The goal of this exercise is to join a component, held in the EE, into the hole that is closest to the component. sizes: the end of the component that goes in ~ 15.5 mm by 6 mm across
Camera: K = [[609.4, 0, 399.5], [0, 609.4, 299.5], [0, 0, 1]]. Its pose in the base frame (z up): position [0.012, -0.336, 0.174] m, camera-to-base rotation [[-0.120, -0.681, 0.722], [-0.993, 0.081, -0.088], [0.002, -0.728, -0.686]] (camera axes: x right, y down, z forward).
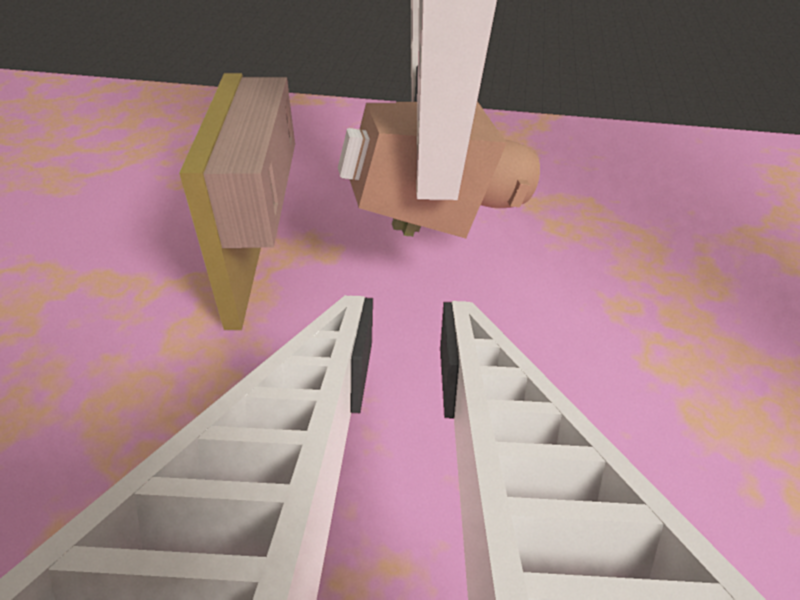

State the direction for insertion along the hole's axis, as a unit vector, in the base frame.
[0.10, 1.00, 0.00]

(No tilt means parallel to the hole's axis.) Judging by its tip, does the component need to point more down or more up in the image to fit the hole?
down

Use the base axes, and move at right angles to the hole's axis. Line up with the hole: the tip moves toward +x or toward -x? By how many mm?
+x, 0.4 mm

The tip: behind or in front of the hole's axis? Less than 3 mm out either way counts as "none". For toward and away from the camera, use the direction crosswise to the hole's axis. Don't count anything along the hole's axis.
In front

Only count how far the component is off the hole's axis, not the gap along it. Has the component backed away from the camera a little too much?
No

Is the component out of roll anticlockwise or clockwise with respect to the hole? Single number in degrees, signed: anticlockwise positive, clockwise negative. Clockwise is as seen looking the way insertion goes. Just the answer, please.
-1

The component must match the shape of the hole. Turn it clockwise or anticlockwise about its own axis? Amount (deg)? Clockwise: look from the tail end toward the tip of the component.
Anticlockwise, 1 degree

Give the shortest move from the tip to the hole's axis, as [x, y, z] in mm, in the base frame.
[0.4, 0.0, -14.1]

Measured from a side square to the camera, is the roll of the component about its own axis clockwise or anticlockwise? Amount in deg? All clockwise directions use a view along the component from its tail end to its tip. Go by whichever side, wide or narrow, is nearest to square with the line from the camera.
Anticlockwise, 28 degrees

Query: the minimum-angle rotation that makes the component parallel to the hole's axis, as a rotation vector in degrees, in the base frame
[-16, 2, -12]

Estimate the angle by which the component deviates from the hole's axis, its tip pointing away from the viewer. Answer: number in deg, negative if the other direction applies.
-19

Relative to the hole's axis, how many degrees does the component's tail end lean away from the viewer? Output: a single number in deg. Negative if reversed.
19

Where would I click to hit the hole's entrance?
(273, 188)

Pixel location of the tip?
(343, 153)

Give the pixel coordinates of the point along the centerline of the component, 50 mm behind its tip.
(475, 171)

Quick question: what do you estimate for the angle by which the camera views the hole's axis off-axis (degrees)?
80 degrees

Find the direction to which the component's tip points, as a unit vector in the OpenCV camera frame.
[-0.93, -0.05, -0.35]

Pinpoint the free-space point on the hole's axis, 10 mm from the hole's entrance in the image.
(301, 188)

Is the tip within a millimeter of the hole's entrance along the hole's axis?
No

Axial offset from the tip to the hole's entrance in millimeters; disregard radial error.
25.6 mm

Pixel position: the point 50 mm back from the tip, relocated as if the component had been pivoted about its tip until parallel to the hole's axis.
(491, 151)

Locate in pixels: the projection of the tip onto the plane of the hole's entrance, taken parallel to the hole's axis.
(267, 153)
